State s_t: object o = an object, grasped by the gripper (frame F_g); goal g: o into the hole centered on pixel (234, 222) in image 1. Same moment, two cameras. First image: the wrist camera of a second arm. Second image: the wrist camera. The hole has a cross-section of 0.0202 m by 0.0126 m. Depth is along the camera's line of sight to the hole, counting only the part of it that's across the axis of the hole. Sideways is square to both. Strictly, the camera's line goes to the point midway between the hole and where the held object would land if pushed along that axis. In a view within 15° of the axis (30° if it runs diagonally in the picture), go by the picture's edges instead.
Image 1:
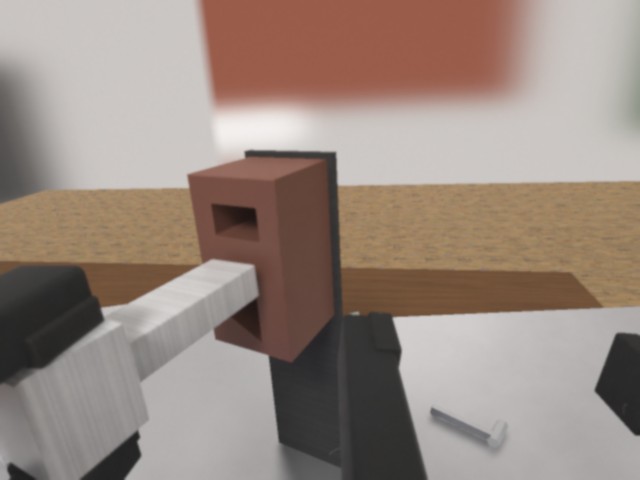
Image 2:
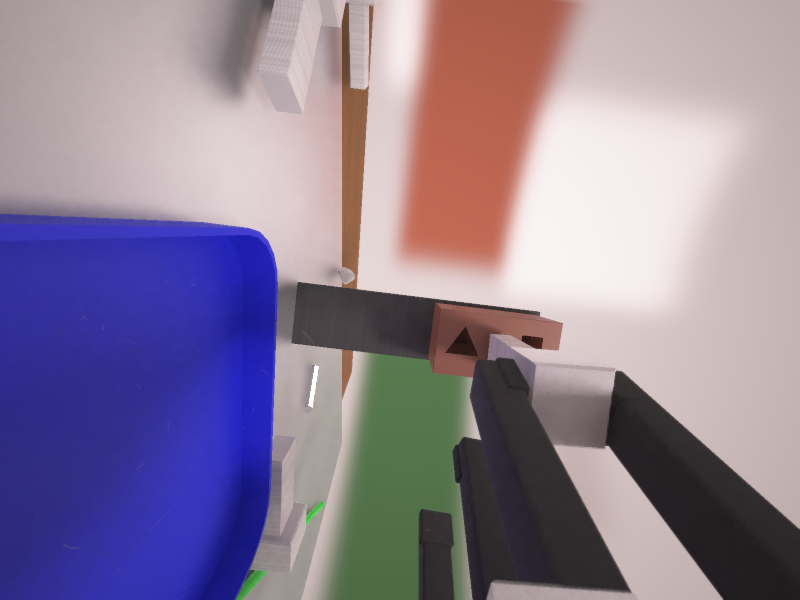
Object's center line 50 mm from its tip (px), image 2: (536, 380)
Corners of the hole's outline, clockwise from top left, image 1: (210, 203), (255, 208), (259, 242), (215, 235)
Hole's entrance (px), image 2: (530, 353)
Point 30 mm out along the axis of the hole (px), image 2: (554, 368)
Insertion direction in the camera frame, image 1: [0.46, -0.34, 0.82]
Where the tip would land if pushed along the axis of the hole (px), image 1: (242, 272)
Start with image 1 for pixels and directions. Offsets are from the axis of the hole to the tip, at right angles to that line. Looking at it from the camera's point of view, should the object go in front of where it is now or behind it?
front
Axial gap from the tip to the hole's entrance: 4 mm
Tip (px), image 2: (499, 351)
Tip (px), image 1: (234, 277)
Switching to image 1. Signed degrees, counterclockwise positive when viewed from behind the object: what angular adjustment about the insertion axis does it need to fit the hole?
-2
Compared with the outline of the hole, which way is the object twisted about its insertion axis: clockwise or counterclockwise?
It's twisted counterclockwise.
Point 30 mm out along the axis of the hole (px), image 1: (171, 252)
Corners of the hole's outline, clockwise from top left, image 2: (522, 335), (543, 337), (538, 371), (517, 368)
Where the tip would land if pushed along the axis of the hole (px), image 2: (496, 349)
